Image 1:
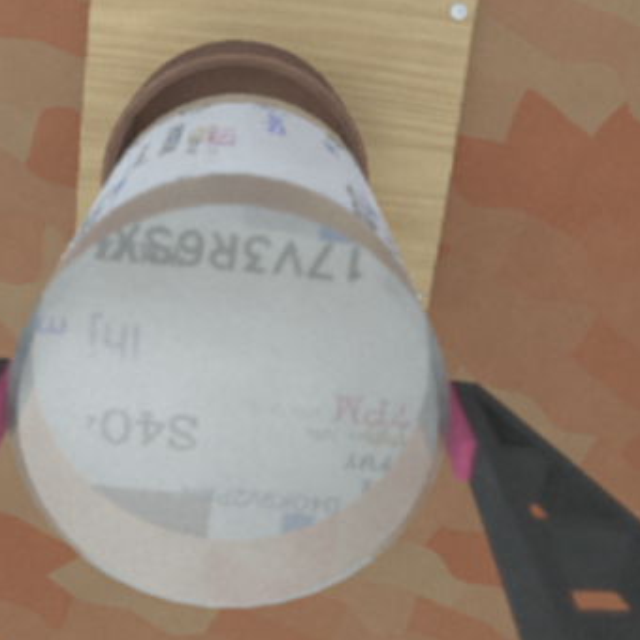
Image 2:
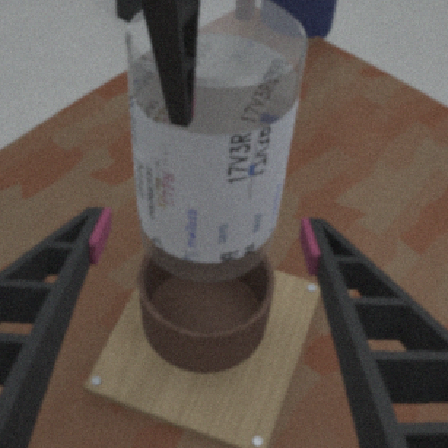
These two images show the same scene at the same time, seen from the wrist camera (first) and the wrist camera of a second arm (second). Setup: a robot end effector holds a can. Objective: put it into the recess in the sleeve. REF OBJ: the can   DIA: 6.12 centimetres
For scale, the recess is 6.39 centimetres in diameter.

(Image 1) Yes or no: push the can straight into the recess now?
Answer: No. Move the can 0.12 cm to the left. Then push it straight in.
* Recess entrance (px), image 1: (234, 186)
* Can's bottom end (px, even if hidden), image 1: (238, 225)
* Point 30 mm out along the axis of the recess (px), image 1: (233, 213)
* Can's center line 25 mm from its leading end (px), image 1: (236, 256)
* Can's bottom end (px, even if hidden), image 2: (206, 229)
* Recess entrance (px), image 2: (206, 276)
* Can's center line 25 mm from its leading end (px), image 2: (208, 192)
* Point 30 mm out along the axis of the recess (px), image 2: (208, 239)
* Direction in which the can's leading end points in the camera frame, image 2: [-0.07, 0.59, 0.81]
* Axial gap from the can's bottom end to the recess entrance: 3.89 cm
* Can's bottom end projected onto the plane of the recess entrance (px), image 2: (204, 277)
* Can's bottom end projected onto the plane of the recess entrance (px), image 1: (239, 188)
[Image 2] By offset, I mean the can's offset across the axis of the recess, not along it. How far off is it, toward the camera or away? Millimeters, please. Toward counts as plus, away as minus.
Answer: +1.0 mm
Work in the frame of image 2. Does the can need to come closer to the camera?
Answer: No.
